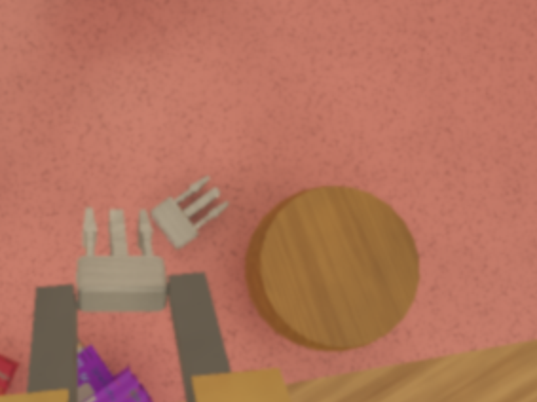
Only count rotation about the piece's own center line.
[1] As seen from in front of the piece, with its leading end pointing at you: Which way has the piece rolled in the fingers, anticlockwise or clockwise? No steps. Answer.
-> Anticlockwise
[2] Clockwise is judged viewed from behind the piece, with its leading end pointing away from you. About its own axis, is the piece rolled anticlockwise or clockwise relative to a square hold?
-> Clockwise
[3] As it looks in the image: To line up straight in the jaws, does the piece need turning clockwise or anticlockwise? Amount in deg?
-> Anticlockwise, 8°
